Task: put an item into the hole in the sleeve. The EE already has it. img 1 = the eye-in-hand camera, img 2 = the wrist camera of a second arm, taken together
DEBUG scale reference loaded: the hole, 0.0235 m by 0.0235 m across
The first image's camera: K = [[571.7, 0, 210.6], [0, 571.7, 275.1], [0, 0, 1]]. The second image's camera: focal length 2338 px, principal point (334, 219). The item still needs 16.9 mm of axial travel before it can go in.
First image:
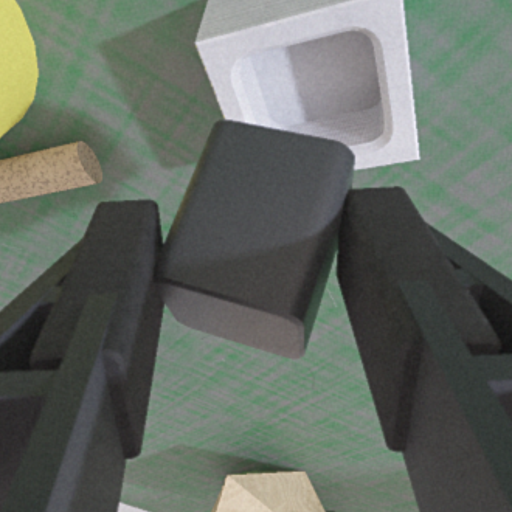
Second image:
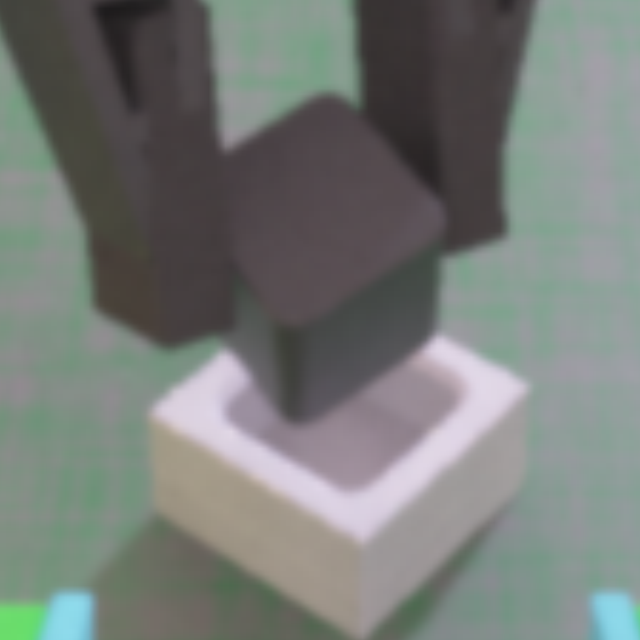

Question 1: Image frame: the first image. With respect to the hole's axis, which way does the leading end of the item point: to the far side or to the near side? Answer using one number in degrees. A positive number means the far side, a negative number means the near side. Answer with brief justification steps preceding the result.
If it were straight, the item would be seen about 41° from end-on
It's seen about 60° from end-on
Its back end leans 60 - 41 = 19° to the far side, so its leading end points to the near side
So: -19
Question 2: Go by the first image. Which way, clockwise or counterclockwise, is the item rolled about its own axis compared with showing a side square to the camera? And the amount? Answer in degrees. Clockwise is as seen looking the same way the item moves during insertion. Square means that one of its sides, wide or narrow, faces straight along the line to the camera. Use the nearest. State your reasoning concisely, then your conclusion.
Across its leading end, its midline runs from (224, 156) to (349, 183)
Square to the camera, that would run from (223, 148) to (346, 190)
So it's rolled about 13° counterclockwise
So: 13° counterclockwise
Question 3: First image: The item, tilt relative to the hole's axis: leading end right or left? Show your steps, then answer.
Leading end at (284, 169)
20 mm back along its center line: (246, 275)
If it were straight, that would be at (275, 260)
The difference has a component of 29.6 px left
At about 6.66 px/mm, that's 29.6 / 6.66 = 4.4 mm
Its back end leans asin(4.4 / 20) = 13° that way, so its leading end points right
So: right
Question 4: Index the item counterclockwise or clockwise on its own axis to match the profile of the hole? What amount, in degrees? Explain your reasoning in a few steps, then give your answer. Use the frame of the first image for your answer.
Across its leading end, its midline runs from (224, 156) to (349, 183)
Matched to the hole, that would run from (228, 165) to (348, 173)
So it's rolled about 15° clockwise
So: 15° counterclockwise
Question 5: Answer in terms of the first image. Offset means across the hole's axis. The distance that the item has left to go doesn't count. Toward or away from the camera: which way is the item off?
Away from the camera
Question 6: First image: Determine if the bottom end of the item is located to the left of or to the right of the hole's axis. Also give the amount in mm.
4.1 mm left
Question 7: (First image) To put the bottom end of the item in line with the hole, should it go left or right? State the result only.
right
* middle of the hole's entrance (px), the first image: (313, 105)
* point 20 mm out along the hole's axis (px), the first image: (309, 178)
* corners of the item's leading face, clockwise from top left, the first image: (214, 116), (354, 143), (345, 214), (232, 188)
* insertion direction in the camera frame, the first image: [0.14, -0.77, 0.62]
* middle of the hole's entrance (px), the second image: (341, 398)
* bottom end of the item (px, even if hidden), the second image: (317, 315)
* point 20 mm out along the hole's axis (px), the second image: (341, 278)
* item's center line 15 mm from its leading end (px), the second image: (314, 257)
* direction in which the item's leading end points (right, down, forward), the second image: [0.02, 0.47, 0.88]
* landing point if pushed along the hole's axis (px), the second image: (318, 415)
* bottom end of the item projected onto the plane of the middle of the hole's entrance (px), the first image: (290, 109)
